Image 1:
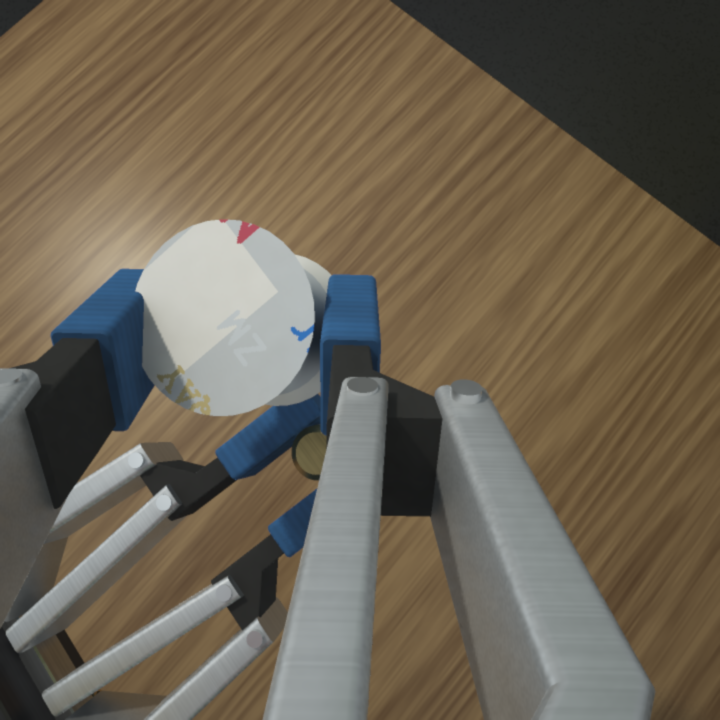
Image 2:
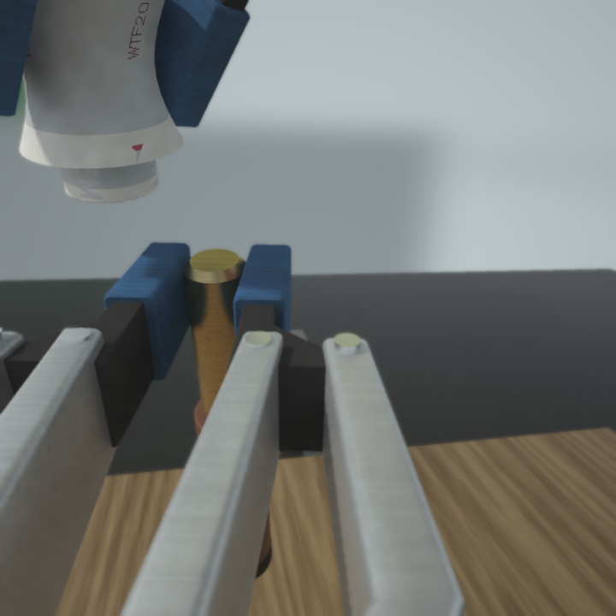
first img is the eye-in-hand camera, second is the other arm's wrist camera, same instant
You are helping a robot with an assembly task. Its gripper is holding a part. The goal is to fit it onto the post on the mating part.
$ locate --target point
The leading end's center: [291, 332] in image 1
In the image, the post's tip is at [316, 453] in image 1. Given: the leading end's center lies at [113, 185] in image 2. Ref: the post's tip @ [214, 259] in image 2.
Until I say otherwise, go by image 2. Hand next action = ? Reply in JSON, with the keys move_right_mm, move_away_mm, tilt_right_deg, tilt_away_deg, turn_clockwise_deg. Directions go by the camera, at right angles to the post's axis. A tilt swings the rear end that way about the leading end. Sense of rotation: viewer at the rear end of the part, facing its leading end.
{"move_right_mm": 21.9, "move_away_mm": -26.1, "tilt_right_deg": -1, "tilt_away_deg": 2, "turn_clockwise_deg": 0}
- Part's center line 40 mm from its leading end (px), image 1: [229, 319]
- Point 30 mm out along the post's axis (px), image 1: [281, 466]
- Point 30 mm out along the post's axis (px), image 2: [201, 136]
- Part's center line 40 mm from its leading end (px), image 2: [79, 10]
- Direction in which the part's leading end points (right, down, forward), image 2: [-0.04, 0.82, 0.57]
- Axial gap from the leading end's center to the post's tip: 11.9 mm
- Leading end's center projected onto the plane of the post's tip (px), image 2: [122, 227]
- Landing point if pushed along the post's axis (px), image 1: [304, 336]

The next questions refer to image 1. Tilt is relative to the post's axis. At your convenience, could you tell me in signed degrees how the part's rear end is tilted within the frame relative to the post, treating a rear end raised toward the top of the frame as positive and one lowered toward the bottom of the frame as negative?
-2°
